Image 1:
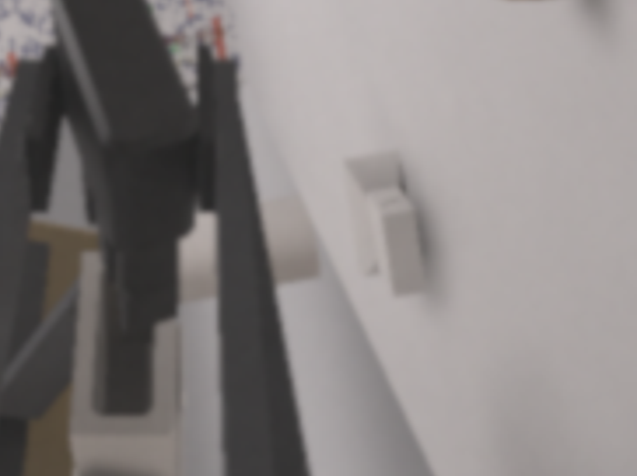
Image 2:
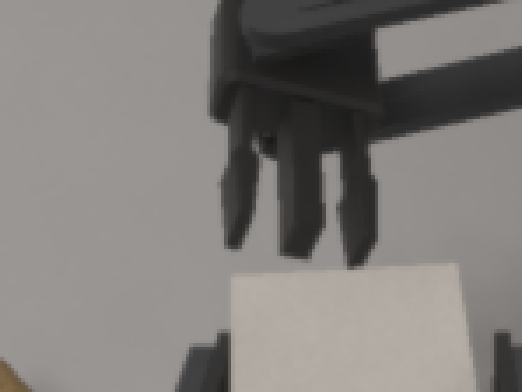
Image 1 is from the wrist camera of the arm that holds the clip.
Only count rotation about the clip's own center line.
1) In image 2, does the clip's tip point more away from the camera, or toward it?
toward
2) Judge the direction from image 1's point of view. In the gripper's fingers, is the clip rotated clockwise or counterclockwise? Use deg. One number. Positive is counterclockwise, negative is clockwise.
20
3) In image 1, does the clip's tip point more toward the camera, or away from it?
away
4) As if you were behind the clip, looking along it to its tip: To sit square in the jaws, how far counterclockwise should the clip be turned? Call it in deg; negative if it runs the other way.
-20
